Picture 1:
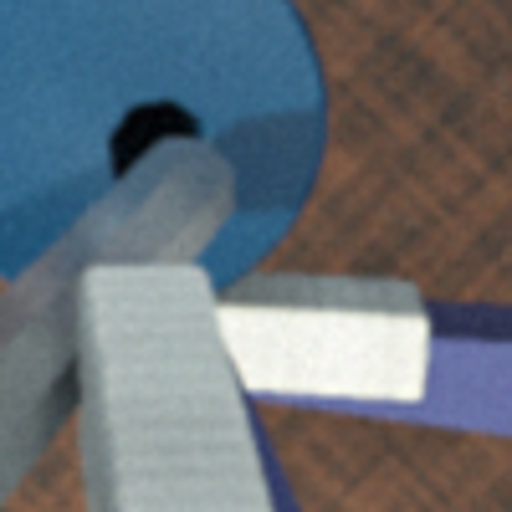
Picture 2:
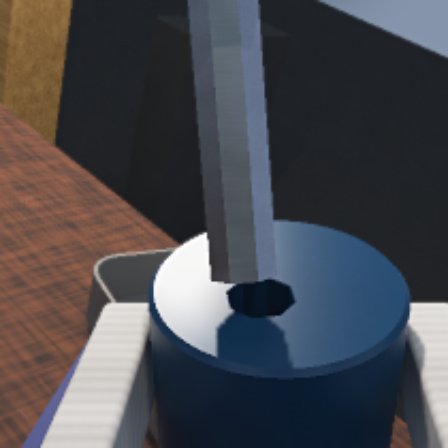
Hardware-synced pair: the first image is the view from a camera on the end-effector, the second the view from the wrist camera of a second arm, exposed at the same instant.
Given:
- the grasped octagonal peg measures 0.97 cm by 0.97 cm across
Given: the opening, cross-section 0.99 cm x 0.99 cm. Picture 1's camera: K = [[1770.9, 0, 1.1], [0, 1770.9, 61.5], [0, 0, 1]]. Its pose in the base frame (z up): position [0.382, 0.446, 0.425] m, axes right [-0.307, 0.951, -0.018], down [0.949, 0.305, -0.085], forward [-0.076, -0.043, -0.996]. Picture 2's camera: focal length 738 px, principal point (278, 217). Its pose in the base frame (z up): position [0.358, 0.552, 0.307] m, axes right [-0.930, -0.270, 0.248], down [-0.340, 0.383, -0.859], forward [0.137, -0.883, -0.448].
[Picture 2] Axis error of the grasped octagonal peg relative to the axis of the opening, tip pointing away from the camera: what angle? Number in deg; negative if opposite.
-21
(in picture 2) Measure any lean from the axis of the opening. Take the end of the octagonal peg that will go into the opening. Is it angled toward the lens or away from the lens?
Toward the lens
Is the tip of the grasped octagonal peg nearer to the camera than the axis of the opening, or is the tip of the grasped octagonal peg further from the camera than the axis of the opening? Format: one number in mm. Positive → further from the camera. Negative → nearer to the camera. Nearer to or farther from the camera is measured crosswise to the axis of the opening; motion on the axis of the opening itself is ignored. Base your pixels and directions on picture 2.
-2
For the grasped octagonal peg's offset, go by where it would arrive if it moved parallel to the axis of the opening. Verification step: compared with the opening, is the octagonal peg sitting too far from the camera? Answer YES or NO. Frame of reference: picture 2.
NO
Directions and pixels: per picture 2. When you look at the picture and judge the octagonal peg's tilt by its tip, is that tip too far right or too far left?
The tip is too far right.
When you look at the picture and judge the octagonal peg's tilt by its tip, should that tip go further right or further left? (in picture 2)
The tip should go further left.
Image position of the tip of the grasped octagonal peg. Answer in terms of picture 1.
(185, 186)
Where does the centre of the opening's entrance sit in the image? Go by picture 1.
(159, 150)
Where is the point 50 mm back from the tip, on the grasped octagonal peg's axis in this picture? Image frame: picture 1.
(13, 376)
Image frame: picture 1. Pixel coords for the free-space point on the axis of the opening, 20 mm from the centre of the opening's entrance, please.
(183, 191)
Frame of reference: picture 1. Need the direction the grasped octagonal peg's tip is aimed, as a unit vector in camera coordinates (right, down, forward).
[0.35, -0.21, 0.91]
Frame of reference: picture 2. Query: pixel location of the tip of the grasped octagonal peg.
(243, 275)
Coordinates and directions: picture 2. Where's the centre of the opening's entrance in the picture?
(260, 296)
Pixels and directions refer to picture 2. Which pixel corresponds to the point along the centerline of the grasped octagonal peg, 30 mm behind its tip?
(228, 69)
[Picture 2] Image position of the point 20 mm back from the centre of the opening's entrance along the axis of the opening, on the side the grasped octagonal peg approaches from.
(263, 181)
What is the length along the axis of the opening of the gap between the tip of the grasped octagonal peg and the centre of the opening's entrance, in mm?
5 mm
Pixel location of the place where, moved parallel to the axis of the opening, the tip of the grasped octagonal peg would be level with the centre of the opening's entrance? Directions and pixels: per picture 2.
(243, 304)
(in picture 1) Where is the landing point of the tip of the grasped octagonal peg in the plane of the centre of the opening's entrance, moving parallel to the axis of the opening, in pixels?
(179, 175)
